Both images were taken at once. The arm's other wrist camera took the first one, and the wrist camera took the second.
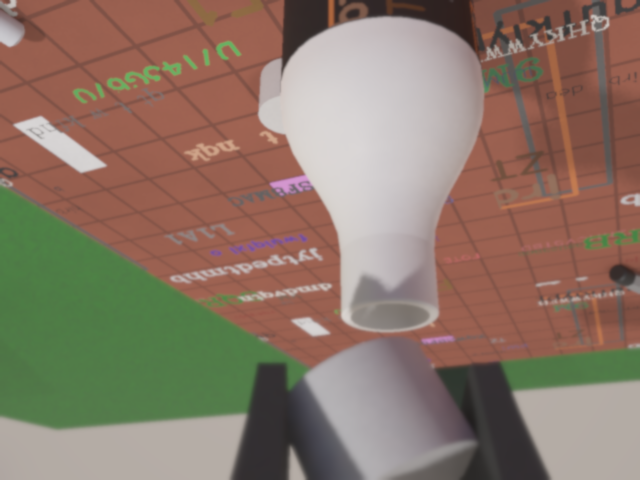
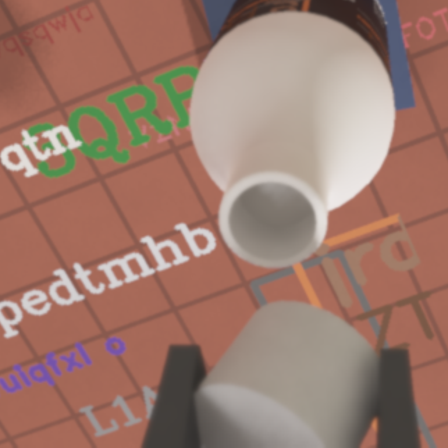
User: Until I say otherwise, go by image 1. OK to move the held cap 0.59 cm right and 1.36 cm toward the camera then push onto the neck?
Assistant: No. That move goes the wrong way. Tilt the held cap's tail end 25 degrees left and 11 degrees away from the camera, pivoting on its leading end. Shift the held cap 0.59 cm right and 1.36 cm away from the camera. Then slide it straight on.
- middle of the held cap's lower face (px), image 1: [350, 384]
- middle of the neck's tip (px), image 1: [389, 317]
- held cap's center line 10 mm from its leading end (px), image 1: [386, 451]
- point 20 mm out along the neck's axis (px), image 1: [395, 448]
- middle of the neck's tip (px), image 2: [272, 221]
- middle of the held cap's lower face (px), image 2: [317, 359]
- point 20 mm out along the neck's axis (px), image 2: [258, 299]
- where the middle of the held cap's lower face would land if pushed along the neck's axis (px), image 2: [321, 302]
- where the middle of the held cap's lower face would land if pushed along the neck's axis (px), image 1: [349, 286]
